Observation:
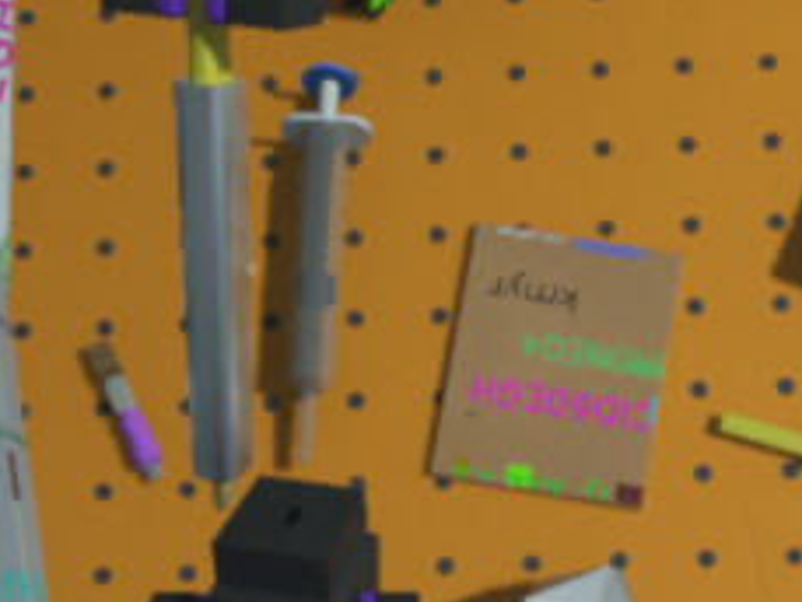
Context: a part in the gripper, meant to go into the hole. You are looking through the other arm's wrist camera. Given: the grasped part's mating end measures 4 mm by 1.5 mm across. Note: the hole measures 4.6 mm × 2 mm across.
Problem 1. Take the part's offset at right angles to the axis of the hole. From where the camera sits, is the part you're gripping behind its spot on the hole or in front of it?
In front
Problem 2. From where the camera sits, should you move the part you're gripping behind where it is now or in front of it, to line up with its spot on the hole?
Behind
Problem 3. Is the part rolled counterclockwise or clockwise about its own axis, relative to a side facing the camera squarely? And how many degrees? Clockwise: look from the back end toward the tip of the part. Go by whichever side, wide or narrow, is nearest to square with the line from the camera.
Hard to tell from this view: somewhere between 33 degrees clockwise and 18 degrees counterclockwise. I'd look again from closer, or from another side.
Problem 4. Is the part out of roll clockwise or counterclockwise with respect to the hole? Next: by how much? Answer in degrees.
Can't tell exactly from this view: somewhere between 40 degrees clockwise and 12 degrees counterclockwise. A closer look or another angle would help.
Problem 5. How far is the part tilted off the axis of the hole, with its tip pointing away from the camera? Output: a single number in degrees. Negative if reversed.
-4
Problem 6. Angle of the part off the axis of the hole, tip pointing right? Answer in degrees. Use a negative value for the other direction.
-4
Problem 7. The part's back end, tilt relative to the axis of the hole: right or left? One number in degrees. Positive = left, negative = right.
-4
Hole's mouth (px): x=291, y=514
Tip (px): x=224, y=505
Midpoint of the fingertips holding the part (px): x=215, y=17
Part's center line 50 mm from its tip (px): x=210, y=65
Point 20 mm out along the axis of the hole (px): x=281, y=373
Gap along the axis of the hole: 3.1 mm
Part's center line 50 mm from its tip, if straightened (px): x=175, y=70
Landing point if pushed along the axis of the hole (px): x=227, y=526
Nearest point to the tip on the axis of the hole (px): x=290, y=494
